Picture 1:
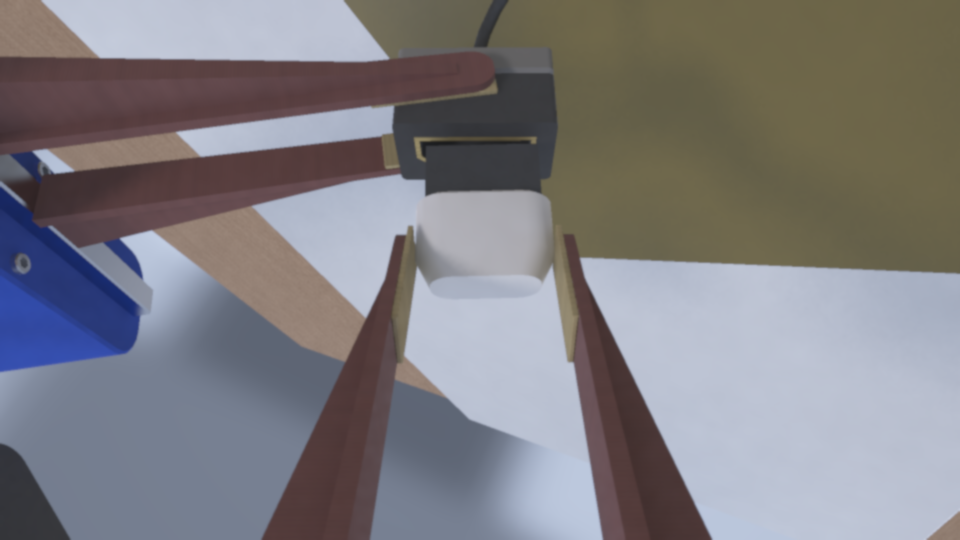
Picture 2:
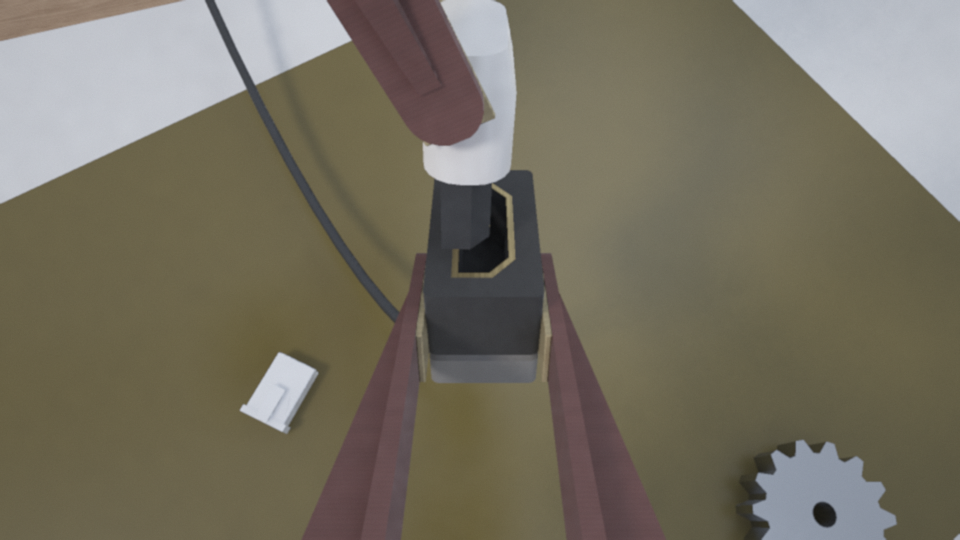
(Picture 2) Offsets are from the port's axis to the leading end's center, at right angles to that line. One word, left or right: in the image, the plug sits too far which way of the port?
left
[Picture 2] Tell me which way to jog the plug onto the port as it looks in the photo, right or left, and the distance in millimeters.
Right, 2.9 millimeters
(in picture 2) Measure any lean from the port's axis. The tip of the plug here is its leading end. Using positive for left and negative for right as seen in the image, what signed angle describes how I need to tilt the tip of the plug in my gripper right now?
-2°
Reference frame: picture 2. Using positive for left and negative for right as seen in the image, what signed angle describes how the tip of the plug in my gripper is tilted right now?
2°
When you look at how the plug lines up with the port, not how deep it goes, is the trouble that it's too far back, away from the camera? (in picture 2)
Yes
